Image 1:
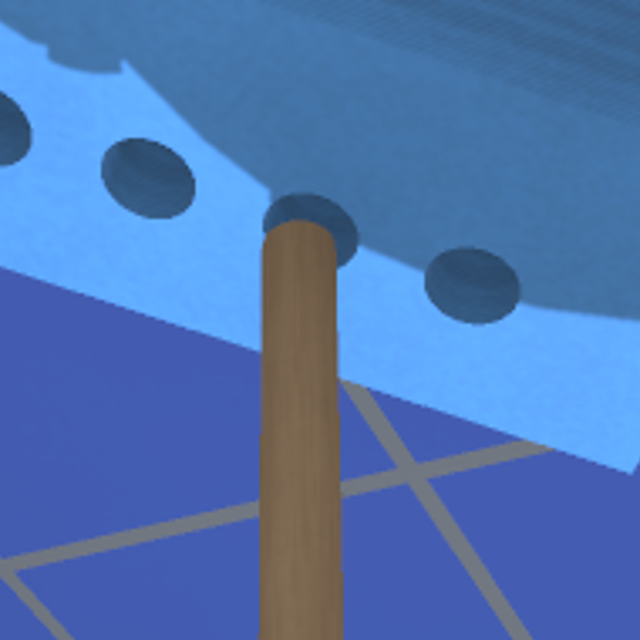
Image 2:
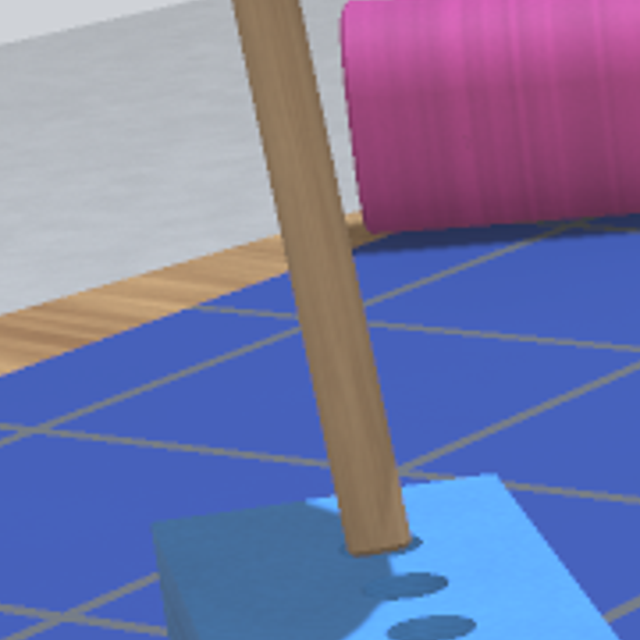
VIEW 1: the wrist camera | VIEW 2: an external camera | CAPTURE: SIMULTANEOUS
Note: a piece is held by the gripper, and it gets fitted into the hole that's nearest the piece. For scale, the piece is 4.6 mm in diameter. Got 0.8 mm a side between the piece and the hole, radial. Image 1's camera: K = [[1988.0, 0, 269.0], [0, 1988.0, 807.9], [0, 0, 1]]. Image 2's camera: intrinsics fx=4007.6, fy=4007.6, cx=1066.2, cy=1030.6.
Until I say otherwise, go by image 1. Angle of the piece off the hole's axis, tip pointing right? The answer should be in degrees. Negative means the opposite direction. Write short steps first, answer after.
Tip at [298, 245]
20 mm back along its center line: [300, 485]
If it were straight, that would be at [217, 478]
The difference has a component of 80.6 px right
At about 17.52 px/mm, that's 80.6 / 17.52 = 4.6 mm
Its back end leans asin(4.6 / 20) = 13° that way, so its tip points left
=> -13

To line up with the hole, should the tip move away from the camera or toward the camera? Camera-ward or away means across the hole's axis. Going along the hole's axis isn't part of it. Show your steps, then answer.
Image 1: tip at [298, 245], hole at [310, 233]
Image 2: tip at [381, 552], hole at [405, 586]
Let g be the gap along the axis, d the offset away from image 1's camera, and s the offset to the right in image 1
s ≈ -0.4 mm
In image 1 it looks 0.9 mm out along the axis: 0.68 g + 0.74 d = 0.9
In image 2 it looks 2.6 mm out along the axis: 0.96 g + 0.02 d + 0.29 s = 2.6
Solving: g = 2.9 mm, d = -1.4 mm
=> Away

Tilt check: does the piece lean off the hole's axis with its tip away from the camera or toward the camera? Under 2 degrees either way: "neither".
Away

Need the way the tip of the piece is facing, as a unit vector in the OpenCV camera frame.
[0.00, -0.84, 0.54]

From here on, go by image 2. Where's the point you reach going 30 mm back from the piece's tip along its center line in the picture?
[292, 129]

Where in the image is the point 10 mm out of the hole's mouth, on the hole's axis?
[387, 452]

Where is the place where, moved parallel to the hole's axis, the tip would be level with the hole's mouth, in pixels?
[386, 590]

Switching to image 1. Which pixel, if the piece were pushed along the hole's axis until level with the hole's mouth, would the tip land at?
[309, 214]
